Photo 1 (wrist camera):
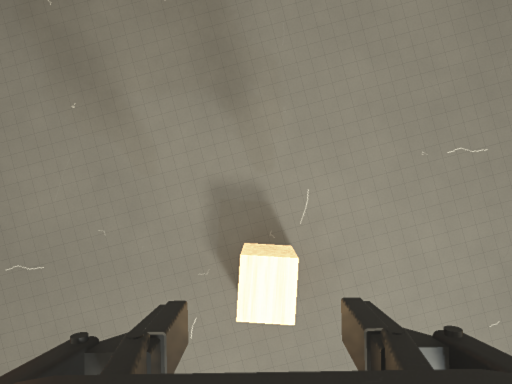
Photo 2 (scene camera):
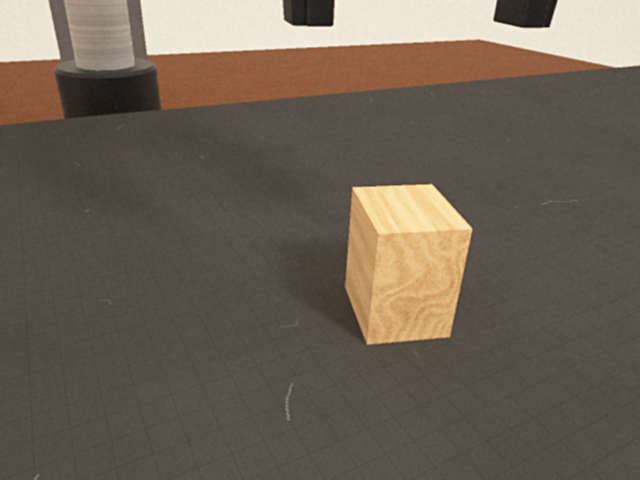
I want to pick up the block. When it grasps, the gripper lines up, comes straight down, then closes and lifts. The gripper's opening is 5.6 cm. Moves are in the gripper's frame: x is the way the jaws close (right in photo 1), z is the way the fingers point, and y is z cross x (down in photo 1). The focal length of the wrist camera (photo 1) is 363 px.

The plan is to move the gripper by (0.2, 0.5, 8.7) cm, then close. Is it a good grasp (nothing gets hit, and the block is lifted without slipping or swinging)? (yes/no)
yes

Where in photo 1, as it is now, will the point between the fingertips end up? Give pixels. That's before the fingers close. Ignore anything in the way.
(266, 278)

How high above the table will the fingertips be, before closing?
1.4 cm
